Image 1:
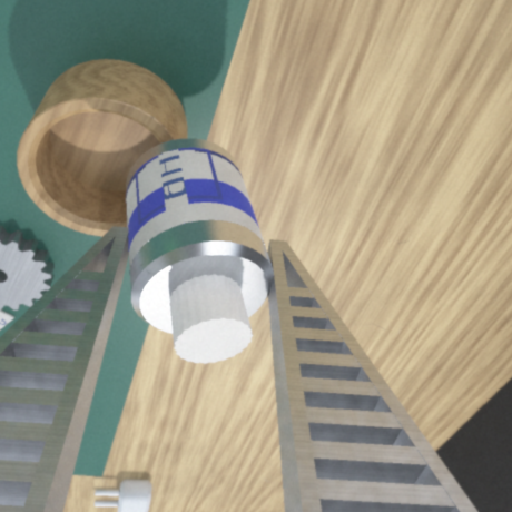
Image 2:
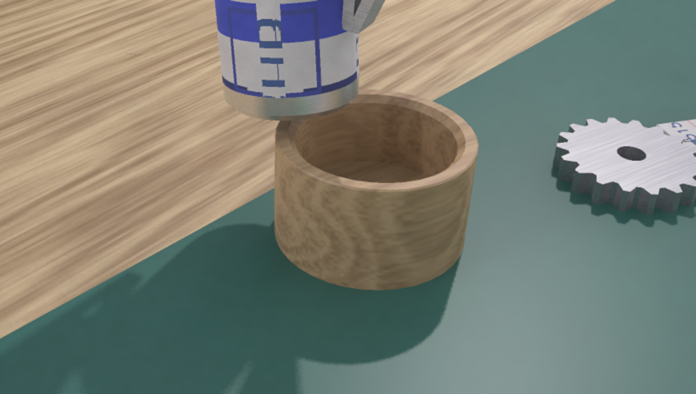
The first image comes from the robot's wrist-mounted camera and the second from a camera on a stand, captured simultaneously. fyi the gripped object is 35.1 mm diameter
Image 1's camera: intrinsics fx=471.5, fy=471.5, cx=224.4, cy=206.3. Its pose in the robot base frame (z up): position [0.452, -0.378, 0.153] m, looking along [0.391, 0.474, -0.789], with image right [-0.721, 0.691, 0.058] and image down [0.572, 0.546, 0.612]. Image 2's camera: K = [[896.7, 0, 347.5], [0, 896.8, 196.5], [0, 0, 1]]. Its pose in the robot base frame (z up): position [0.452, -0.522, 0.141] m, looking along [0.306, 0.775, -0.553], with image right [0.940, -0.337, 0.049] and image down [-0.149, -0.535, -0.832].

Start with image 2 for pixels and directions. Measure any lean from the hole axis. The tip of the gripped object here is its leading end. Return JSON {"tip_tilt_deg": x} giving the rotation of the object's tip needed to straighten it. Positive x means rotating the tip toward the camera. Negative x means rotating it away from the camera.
{"tip_tilt_deg": -7}
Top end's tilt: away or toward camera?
away
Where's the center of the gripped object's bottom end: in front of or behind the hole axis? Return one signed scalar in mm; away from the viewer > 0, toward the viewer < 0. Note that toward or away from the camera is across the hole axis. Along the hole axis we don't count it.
11.0
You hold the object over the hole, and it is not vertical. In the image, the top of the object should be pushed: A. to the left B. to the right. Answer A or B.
B
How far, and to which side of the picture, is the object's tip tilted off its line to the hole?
5° to the right
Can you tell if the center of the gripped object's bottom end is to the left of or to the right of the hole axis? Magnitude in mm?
22.0 mm left
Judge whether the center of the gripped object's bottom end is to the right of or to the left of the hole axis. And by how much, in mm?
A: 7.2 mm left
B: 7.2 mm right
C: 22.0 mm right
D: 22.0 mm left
D
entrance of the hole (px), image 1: (103, 175)
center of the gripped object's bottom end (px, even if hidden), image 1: (183, 182)
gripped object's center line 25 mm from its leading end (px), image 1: (194, 240)
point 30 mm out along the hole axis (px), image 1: (87, 240)
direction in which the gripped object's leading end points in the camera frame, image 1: [-0.18, -0.67, 0.72]
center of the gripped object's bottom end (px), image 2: (292, 98)
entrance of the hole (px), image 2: (376, 134)
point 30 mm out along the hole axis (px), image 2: (385, 23)
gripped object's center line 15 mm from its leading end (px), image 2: (288, 42)
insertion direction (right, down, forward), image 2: [-0.05, 0.83, 0.55]
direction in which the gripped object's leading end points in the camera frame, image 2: [0.03, 0.90, 0.44]
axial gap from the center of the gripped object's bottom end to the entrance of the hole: 3.4 mm
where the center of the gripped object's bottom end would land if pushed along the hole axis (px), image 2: (292, 110)
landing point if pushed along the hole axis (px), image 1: (183, 176)
